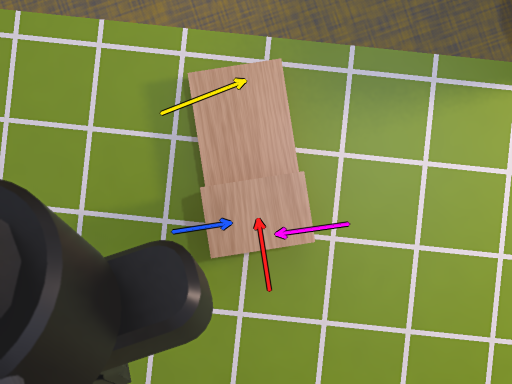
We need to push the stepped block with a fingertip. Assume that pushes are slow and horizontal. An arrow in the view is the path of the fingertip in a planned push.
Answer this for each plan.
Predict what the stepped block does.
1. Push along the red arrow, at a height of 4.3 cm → It slides along with almost no turn.
